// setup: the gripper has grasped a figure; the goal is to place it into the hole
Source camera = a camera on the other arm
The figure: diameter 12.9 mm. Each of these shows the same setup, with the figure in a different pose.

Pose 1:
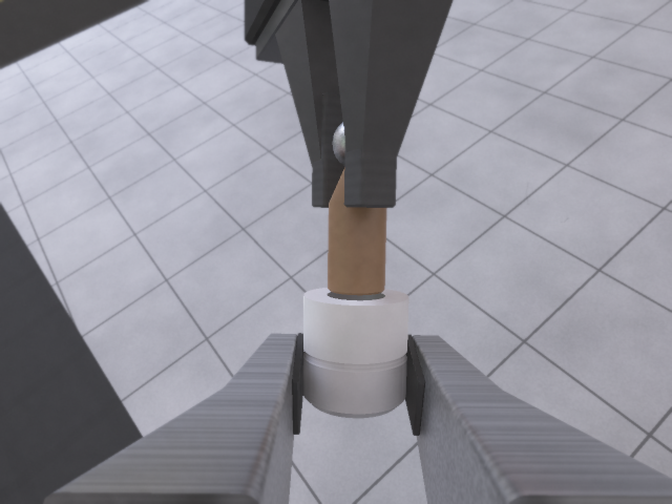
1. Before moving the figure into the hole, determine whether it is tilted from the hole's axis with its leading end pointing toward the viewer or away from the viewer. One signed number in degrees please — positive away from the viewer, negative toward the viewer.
0
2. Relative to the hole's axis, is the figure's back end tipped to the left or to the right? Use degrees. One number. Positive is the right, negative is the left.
0
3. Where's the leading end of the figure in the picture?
(356, 290)

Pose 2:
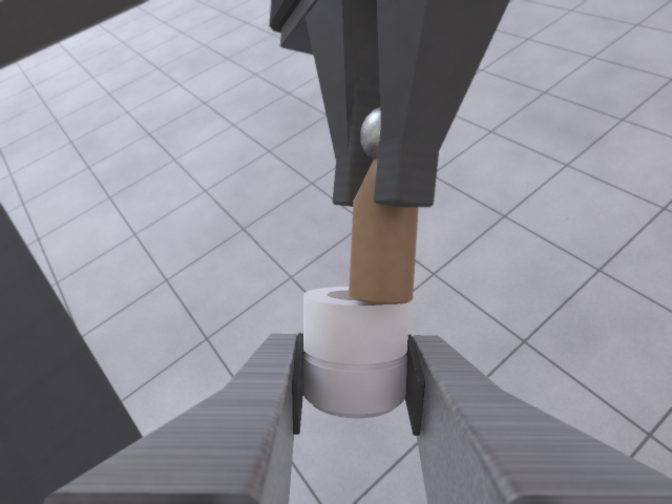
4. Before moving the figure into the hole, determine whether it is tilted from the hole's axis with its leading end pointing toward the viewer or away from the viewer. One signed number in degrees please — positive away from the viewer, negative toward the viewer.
-1
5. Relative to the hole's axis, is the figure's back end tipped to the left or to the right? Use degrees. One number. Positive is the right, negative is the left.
2
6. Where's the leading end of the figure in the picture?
(380, 298)

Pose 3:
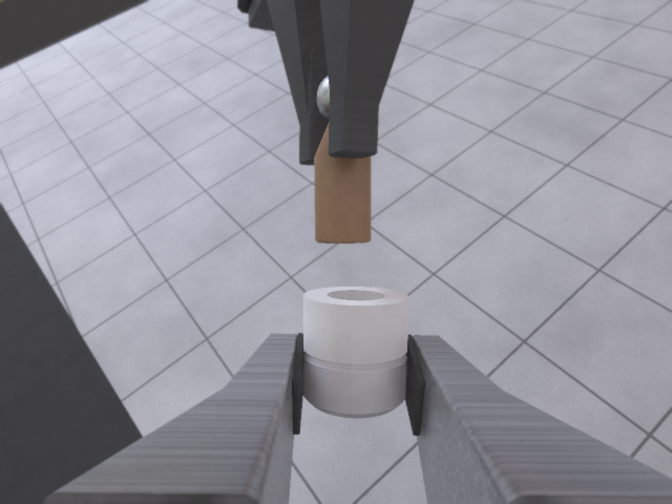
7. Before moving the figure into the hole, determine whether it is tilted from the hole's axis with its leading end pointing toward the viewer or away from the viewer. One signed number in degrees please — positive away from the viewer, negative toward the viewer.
-1
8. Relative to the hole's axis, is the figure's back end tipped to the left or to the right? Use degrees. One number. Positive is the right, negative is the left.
-1
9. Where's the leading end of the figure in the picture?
(343, 242)
